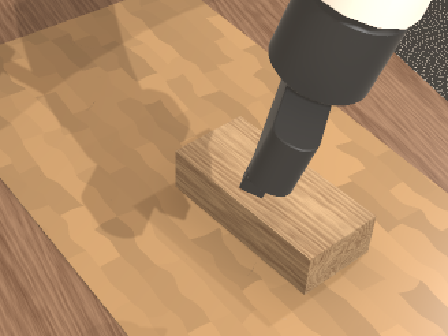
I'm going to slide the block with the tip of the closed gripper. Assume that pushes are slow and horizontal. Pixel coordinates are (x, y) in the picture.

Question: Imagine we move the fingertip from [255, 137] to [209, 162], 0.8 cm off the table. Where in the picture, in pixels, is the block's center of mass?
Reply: [270, 200]

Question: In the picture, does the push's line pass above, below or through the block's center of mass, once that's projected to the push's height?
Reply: Above it

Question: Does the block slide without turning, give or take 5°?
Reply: No
